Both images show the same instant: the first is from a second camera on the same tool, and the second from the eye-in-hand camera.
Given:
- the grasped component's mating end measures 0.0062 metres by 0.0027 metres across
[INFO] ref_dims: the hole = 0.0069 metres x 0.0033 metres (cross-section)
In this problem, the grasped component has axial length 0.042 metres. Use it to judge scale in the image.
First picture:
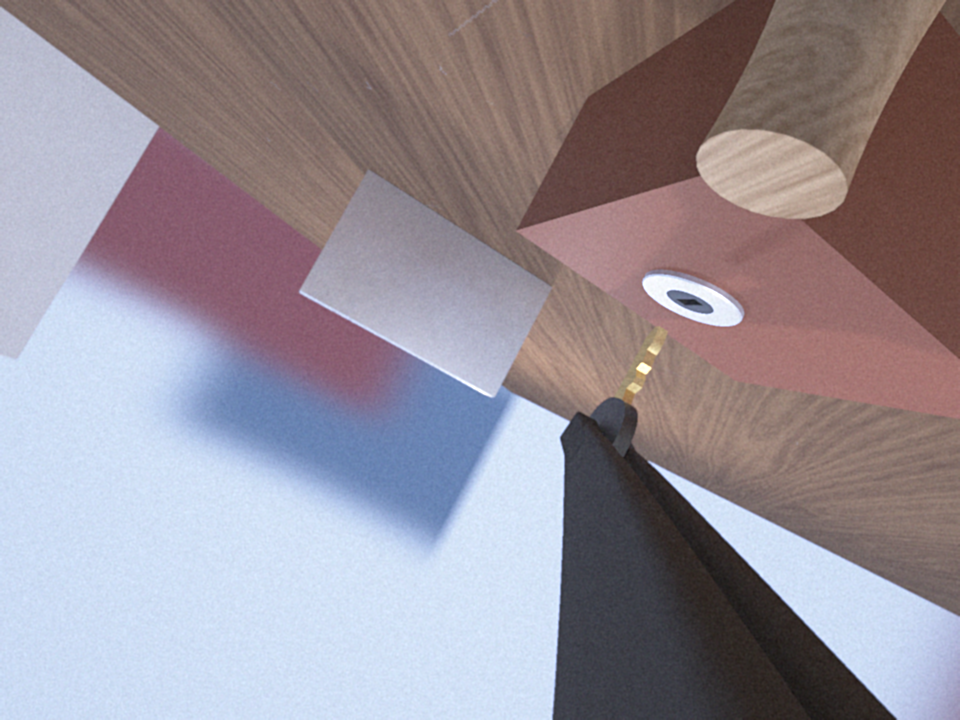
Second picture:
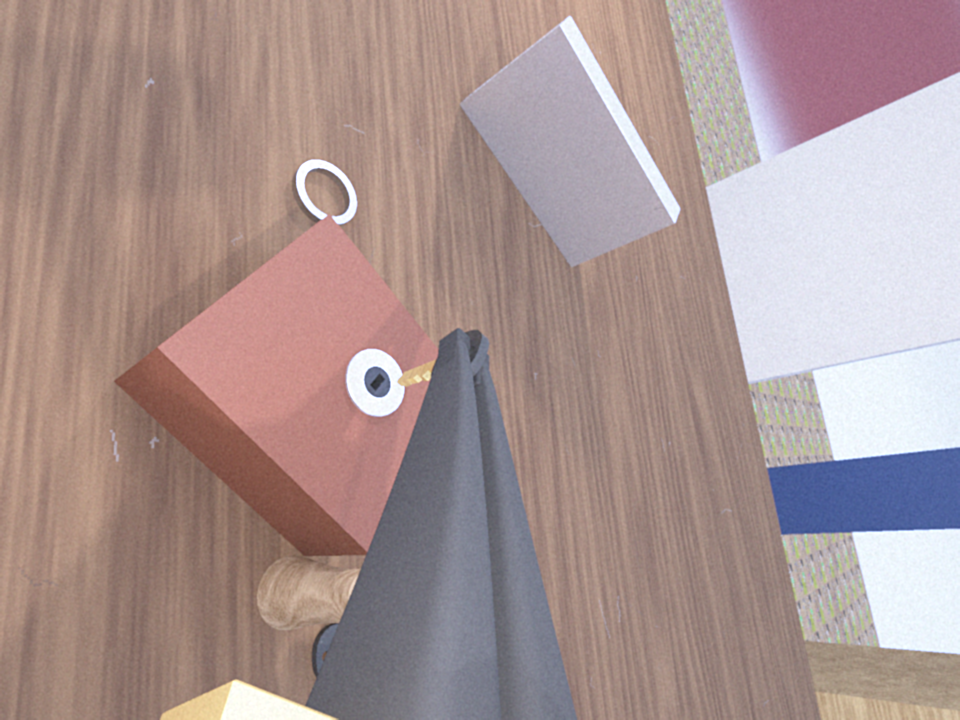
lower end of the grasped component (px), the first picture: (662, 328)
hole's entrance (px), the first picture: (689, 302)
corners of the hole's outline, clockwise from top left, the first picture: (675, 298), (694, 298), (704, 305), (684, 305)
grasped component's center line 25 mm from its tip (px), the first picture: (613, 418)
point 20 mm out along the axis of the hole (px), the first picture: (654, 373)
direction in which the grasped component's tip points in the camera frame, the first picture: [0.48, -0.88, 0.04]
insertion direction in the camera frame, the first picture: [0.47, -0.88, 0.08]
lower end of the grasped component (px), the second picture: (399, 382)
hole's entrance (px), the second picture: (377, 382)
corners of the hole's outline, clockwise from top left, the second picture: (379, 372), (385, 379), (375, 391), (369, 384)
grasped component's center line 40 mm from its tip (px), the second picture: (479, 351)
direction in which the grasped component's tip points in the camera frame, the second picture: [-0.72, 0.27, 0.64]
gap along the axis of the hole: 10 mm
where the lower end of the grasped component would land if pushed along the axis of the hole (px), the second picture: (383, 388)
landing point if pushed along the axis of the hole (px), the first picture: (679, 295)
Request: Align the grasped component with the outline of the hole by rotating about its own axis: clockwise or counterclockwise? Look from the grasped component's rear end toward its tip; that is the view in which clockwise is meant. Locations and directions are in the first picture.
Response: clockwise
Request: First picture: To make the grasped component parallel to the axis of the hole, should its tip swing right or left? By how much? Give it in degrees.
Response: left, 1 deg
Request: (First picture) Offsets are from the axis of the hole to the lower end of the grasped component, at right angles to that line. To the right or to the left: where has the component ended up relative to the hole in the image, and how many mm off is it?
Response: To the left, 3 mm
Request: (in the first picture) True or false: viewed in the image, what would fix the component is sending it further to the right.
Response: True
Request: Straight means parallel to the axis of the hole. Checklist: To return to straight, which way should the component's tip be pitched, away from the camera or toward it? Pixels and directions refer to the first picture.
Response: The tip should be pitched 2° away from the camera.
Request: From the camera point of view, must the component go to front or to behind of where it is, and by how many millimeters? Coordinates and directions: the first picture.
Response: To behind, 2 mm
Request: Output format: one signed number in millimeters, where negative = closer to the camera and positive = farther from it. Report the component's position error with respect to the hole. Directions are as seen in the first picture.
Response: -2
